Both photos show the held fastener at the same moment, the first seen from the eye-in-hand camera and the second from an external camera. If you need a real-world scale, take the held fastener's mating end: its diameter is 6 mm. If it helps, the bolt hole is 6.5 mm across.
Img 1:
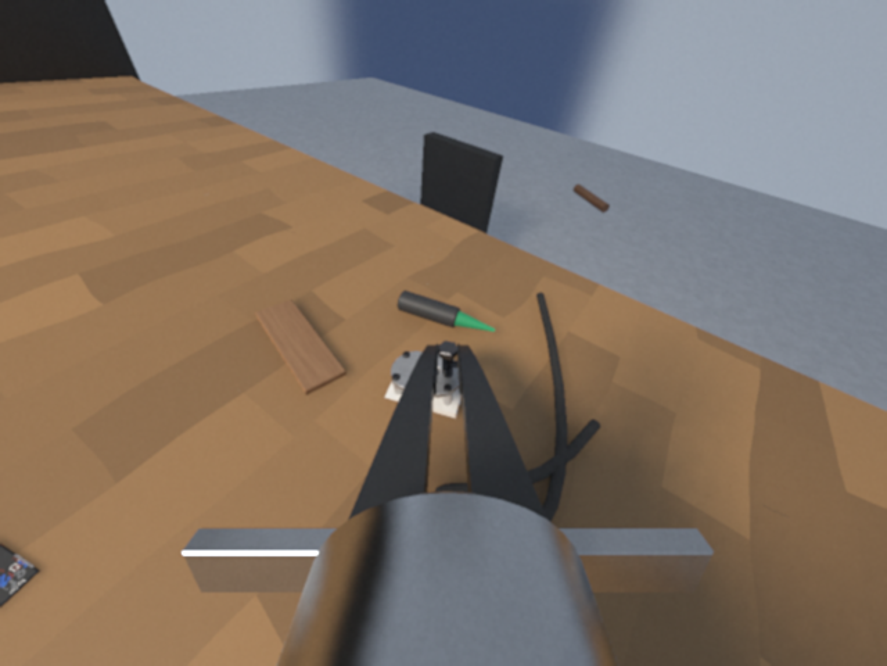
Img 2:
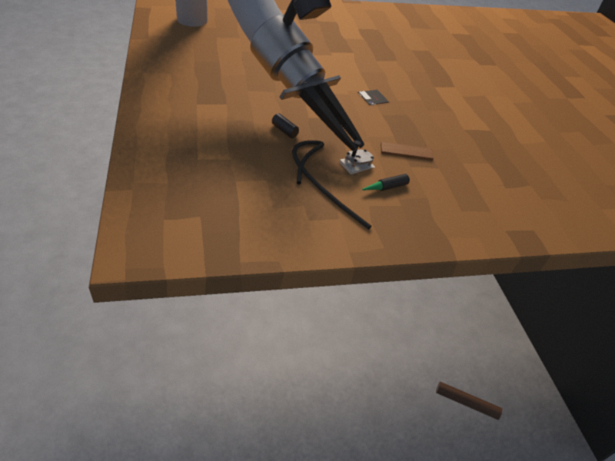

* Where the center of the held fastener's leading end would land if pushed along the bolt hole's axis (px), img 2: (352, 156)
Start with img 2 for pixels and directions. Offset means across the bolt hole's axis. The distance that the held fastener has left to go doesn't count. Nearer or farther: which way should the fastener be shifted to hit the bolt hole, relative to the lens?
Farther
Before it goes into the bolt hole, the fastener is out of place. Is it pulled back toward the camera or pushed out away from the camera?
Pulled back
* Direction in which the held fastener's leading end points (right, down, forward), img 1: [0.00, 0.72, 0.69]
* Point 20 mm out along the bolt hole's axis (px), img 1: (433, 346)
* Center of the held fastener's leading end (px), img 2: (353, 156)
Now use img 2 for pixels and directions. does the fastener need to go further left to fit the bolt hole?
no
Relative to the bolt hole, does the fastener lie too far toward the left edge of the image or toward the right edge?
It lies too far toward the left edge.
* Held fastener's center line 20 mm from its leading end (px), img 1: (447, 349)
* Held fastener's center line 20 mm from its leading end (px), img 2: (357, 143)
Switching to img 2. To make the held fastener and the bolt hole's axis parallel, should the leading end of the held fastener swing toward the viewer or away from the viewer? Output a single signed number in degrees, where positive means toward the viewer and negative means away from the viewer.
0
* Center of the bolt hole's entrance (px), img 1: (434, 371)
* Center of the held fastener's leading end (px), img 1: (447, 374)
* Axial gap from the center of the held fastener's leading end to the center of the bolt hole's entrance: 2 mm
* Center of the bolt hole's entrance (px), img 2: (358, 156)
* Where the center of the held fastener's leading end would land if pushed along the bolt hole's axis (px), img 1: (447, 376)
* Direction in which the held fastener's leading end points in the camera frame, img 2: [-0.21, 0.73, 0.65]
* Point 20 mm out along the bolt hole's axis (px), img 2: (362, 144)
